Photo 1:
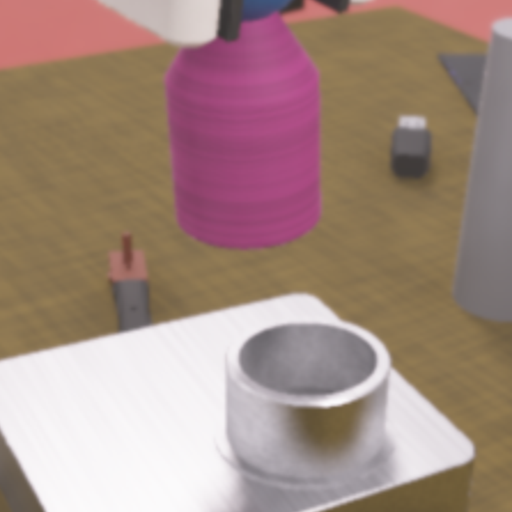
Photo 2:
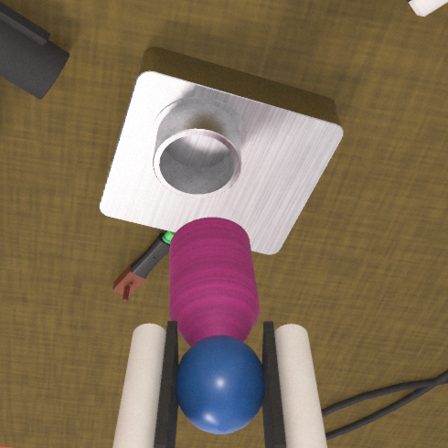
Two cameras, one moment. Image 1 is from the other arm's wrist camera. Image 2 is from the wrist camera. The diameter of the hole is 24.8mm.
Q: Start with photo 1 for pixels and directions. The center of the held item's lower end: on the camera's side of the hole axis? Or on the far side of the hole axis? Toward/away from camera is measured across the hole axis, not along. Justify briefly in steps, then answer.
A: Photo 1: leading end at x=248, y=215, hole at x=308, y=357
Photo 2: leading end at x=209, y=245, hole at x=197, y=165
Let g be the gap along the axis, d the offset away from photo 1's camera, and s the offset to the right in photo 1
s ≈ -10.7 mm
In photo 1 it looks 23.5 mm out along the axis: 0.85 g + 0.53 d + 0.02 s = 23.5
In photo 2 it looks 5.2 mm across the axis (right is positive): -0.67 d - 0.74 s = 5.2
Solving: g = 25.4 mm, d = 4.1 mm
Final answer: Far side
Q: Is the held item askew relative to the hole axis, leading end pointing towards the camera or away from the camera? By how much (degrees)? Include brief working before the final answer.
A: Leading end at x=248, y=215
30 mm back along its center line: x=240, y=44
If it were straight, that would be at x=250, y=41
The difference has a component of 3.2 px towards the camera
At about 1.97 px/mm, that's 3.2 / 1.97 = 1.6 mm
Its rear end leans asin(1.6 / 30) = 3° that way, so its leading end points away from the camera
Final answer: 3° away
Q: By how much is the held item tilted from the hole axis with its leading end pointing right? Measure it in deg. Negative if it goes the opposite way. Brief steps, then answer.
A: Leading end at x=248, y=215
30 mm back along its center line: x=240, y=44
If it were straight, that would be at x=250, y=41
The difference has a component of 9.1 px left
At about 6.48 px/mm, that's 9.1 / 6.48 = 1.4 mm
Its rear end leans asin(1.4 / 30) = 3° that way, so its leading end points right
Final answer: 3
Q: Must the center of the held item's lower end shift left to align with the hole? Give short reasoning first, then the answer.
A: Leading end at x=248, y=215, hole at x=308, y=357
Gap along the axis ≈ 25.3 mm
Pushed straight in, it lands at x=247, y=344
Its miss has a component of 60.5 px left
Scale that way ≈ 5.68 px/mm
Offset = 60.5 / 5.68 = 10.7 mm
Final answer: No
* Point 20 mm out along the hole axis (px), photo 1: x=311, y=256
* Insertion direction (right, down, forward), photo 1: [-0.06, 0.87, 0.48]
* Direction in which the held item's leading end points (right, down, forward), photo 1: [-0.02, 0.85, 0.53]
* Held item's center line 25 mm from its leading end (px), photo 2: x=215, y=314
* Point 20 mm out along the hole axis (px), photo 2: x=194, y=207
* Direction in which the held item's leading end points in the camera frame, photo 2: [-0.07, -0.56, 0.83]
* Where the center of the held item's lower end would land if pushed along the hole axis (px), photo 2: x=211, y=190
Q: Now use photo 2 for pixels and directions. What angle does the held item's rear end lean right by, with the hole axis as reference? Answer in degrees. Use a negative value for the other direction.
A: 4
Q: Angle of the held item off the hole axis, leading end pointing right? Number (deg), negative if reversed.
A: -4
